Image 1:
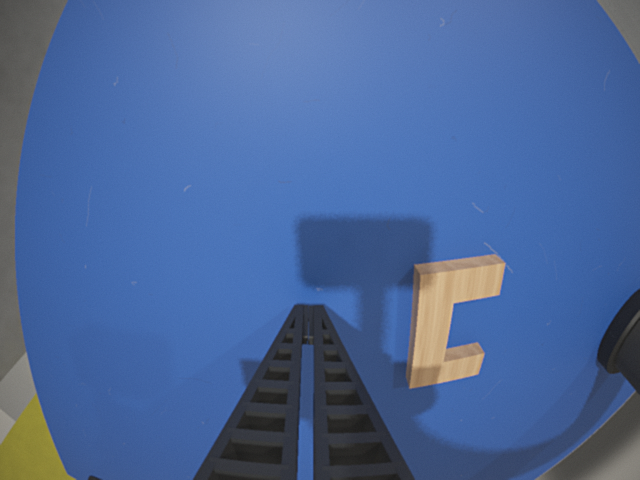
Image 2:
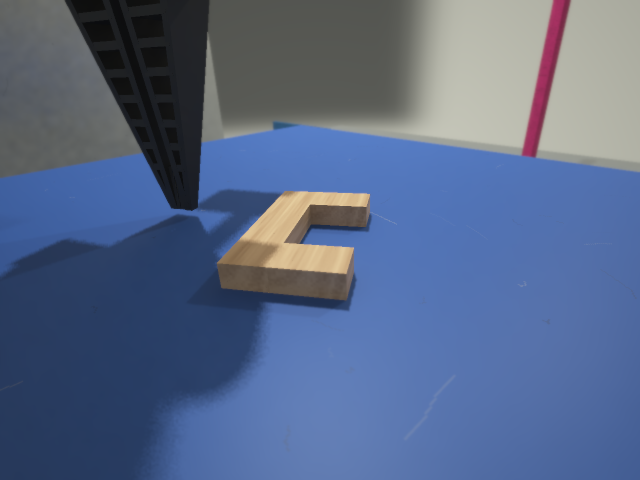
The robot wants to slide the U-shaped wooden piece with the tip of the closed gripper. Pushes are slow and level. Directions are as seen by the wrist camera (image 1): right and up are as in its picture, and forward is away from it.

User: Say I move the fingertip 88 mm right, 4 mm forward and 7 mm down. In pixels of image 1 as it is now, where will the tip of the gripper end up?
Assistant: (469, 313)

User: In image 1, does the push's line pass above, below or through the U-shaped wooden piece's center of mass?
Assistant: Above it

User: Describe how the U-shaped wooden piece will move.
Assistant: It slides, and turns clockwise by about 35° (seen from above).
